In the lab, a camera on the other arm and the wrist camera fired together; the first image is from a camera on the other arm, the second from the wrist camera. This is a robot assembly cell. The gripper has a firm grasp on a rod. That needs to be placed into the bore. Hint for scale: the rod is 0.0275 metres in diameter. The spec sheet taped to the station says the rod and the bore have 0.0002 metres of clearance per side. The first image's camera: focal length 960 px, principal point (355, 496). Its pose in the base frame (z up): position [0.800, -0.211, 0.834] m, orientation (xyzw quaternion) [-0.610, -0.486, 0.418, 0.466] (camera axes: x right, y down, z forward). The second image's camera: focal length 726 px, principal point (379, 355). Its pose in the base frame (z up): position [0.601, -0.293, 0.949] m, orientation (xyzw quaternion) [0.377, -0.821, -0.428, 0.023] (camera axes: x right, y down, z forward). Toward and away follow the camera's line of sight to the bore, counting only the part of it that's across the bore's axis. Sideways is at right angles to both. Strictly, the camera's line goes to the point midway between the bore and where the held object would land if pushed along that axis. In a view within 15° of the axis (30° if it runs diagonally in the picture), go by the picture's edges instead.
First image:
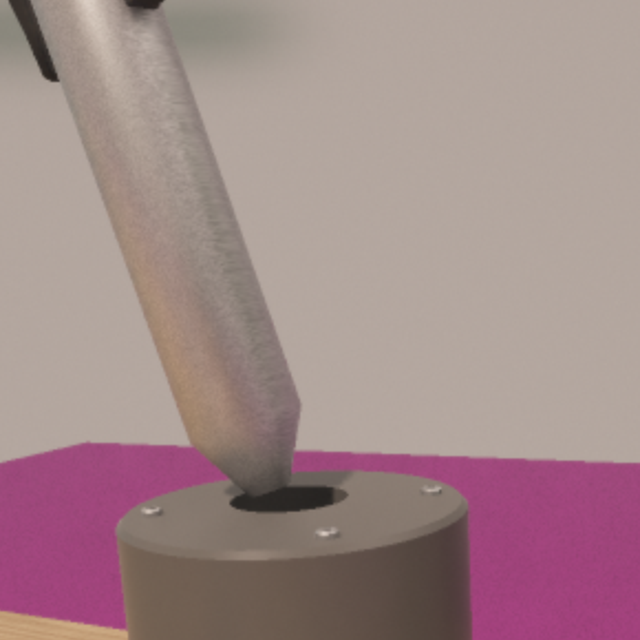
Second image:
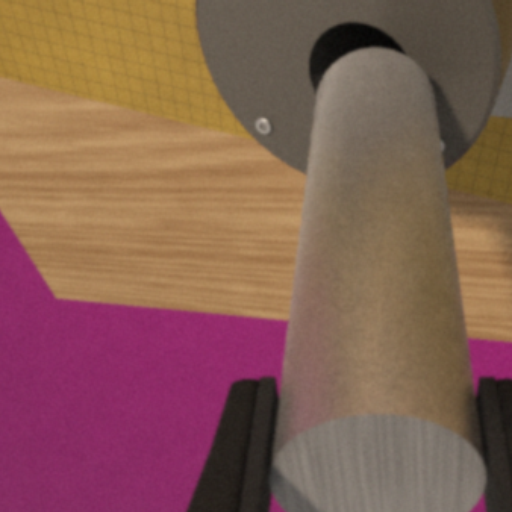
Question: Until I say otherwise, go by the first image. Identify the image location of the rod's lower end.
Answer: (269, 490)

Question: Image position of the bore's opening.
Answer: (288, 498)

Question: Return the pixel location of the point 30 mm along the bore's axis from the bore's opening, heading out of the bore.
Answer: (279, 369)

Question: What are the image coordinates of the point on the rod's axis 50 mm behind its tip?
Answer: (197, 285)

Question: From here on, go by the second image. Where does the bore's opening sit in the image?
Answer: (361, 78)

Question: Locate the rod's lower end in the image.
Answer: (375, 77)

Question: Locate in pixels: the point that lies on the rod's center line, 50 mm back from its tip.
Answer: (375, 186)

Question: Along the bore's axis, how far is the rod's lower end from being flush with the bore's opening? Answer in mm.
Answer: 2 mm

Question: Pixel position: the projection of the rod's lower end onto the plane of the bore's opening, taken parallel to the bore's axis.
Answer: (377, 73)

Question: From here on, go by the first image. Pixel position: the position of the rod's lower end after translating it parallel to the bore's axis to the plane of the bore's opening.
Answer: (270, 498)

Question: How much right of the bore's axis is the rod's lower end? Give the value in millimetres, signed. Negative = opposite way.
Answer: -4

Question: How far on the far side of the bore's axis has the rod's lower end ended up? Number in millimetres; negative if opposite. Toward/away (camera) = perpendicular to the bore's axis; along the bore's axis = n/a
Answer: 2

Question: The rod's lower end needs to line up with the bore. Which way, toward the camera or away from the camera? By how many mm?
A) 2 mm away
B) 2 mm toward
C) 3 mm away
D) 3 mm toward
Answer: B

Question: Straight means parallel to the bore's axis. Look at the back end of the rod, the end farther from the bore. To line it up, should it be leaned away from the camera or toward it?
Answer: Toward it

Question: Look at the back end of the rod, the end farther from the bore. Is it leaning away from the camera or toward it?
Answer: Away

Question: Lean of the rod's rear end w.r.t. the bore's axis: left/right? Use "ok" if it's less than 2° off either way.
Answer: Left

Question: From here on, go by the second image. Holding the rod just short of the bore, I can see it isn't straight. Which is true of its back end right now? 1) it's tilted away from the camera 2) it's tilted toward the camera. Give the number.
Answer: 2

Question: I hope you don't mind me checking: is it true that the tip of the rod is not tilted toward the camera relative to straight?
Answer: Yes
